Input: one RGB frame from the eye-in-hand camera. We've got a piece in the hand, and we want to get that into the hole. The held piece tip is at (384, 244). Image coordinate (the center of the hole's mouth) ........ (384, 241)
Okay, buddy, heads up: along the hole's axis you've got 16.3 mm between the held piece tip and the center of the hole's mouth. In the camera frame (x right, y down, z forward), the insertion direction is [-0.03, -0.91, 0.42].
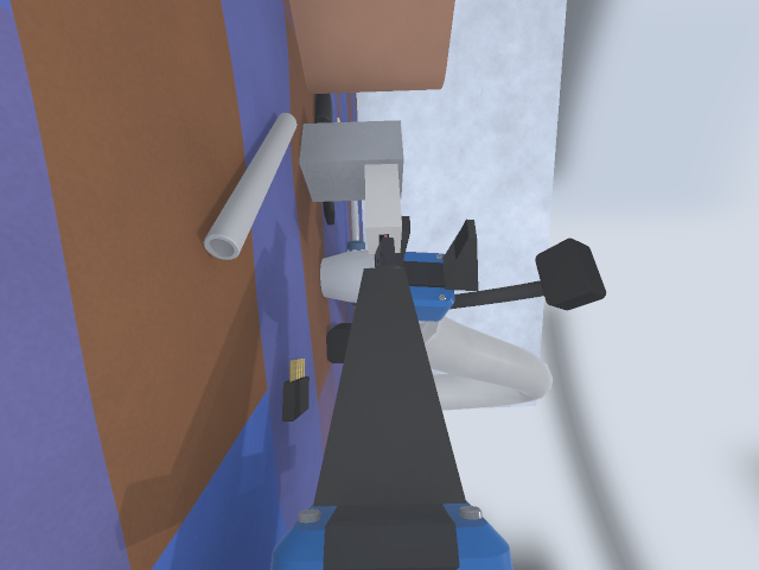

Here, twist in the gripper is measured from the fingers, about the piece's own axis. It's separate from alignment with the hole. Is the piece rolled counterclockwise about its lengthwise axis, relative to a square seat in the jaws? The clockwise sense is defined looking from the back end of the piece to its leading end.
no

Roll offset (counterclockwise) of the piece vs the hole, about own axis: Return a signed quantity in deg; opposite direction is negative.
-16

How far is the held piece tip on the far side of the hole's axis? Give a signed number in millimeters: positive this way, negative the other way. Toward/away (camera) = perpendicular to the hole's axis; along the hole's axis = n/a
-23

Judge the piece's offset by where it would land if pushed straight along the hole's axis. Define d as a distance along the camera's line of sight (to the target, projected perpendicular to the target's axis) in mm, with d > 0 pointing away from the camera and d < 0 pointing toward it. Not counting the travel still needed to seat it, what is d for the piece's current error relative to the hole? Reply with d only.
-23

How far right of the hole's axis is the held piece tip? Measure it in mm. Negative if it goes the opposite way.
0

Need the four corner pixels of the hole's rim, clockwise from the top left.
(378, 234), (389, 234), (389, 247), (379, 248)

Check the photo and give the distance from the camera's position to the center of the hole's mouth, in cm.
14.8 cm

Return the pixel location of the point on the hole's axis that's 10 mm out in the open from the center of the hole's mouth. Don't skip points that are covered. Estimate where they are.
(384, 259)

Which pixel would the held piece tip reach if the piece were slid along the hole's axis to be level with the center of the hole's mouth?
(382, 211)
